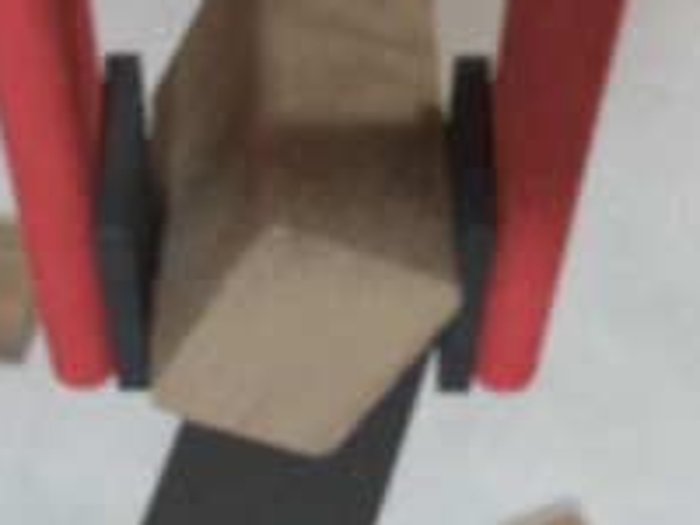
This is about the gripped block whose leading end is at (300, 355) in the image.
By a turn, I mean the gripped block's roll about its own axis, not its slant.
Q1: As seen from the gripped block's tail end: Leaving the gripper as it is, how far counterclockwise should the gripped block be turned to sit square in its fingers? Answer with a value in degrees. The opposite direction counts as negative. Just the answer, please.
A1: -28

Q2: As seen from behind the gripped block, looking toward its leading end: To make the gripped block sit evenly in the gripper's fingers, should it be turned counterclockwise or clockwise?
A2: clockwise

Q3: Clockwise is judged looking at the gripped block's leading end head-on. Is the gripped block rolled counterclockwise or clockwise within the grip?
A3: clockwise
